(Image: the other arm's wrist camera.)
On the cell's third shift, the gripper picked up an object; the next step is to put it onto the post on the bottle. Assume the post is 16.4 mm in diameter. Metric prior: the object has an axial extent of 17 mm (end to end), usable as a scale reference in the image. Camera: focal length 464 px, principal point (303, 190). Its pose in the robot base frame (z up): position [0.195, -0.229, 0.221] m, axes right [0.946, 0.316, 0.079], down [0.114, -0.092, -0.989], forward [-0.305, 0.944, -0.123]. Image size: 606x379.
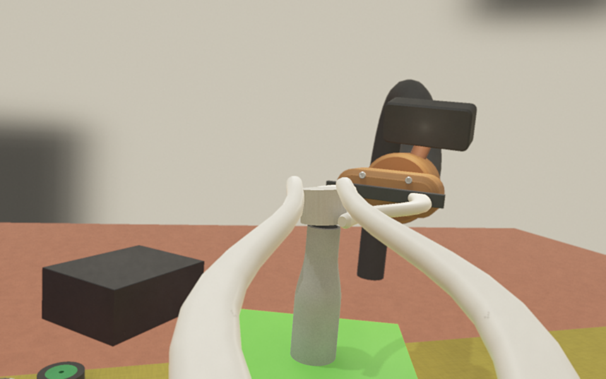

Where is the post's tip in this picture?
(324, 225)

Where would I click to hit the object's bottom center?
(323, 222)

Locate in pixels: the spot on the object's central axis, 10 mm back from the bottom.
(323, 201)

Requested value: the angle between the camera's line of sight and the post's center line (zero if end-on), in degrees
79

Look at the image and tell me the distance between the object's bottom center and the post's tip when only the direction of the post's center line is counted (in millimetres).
1.7

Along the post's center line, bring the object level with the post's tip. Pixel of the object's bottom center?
(323, 225)

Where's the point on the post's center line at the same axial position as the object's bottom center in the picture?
(324, 222)

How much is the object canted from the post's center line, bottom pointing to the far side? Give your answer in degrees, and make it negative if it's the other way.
-3

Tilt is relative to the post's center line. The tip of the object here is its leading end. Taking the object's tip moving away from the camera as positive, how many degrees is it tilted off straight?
-3°

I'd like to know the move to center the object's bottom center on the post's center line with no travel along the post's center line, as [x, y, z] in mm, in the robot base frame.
[0.3, 0.0, 0.0]

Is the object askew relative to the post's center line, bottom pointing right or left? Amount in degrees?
6° right

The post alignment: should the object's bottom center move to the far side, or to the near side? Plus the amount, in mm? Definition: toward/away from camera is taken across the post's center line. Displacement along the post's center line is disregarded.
Unclear from this view: probably between 2.0 mm to the near side and 9.0 mm to the far side. I'd look again from closer, or from another side.

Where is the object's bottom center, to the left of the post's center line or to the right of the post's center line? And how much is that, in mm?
0.3 mm left

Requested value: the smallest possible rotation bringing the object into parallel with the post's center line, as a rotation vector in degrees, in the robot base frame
[1, 6, 0]
